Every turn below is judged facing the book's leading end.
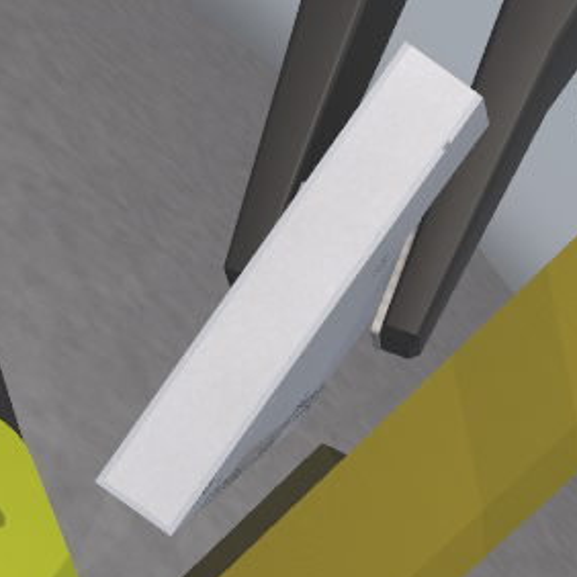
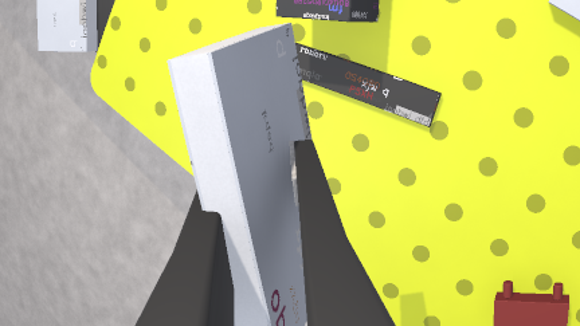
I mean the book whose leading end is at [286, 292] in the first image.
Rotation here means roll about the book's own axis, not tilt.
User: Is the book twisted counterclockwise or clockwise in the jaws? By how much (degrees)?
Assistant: clockwise, 17°
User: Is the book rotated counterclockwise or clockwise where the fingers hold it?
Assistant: clockwise
